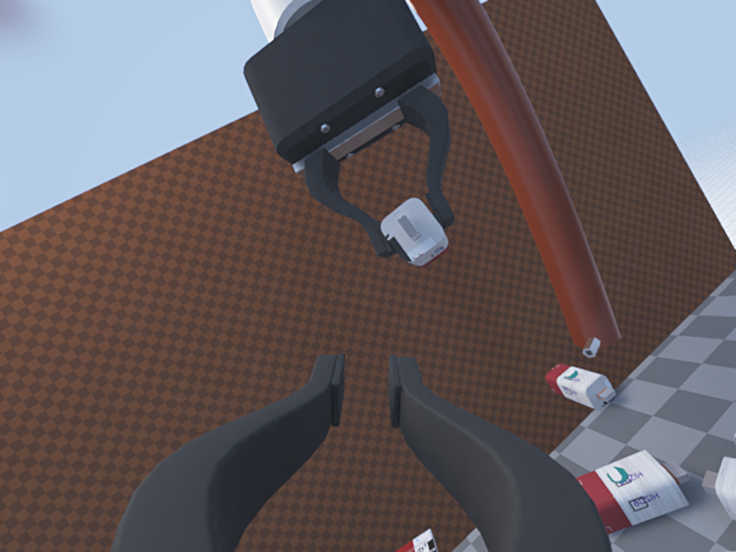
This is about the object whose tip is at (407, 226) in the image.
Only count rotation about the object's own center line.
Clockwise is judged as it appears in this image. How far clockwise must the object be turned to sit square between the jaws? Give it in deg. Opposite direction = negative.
+11
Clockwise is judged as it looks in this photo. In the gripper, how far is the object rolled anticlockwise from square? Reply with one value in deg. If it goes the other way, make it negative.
+11
